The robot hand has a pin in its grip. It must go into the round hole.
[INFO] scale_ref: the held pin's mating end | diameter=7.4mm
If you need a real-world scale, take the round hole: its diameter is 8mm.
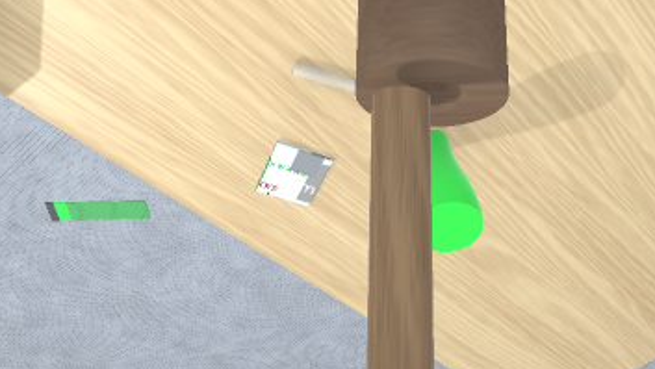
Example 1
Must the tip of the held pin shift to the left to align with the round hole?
No
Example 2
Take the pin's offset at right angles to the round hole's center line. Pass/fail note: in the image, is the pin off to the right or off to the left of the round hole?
Off to the left
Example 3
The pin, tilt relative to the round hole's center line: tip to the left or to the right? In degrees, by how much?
0.3° left
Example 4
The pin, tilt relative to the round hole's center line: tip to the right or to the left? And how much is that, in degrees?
0.3° left
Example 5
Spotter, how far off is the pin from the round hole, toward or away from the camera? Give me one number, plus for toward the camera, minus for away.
+5.8 mm
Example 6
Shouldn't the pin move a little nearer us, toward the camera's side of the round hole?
No
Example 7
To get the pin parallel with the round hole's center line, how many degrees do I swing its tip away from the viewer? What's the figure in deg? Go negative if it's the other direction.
-2.4
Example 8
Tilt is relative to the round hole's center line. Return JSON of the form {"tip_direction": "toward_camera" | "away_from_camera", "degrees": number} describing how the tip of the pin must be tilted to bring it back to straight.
{"tip_direction": "toward_camera", "degrees": 2.4}
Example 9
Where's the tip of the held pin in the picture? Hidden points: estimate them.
(401, 100)
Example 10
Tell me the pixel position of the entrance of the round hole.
(432, 97)
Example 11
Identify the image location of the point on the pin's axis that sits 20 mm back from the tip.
(400, 254)
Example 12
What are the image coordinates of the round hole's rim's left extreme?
(403, 97)
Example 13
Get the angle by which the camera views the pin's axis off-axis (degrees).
62.3
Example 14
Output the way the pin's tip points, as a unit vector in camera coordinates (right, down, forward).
[-0.02, -0.94, 0.34]
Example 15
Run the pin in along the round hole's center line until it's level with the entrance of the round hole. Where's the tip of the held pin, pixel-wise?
(401, 77)
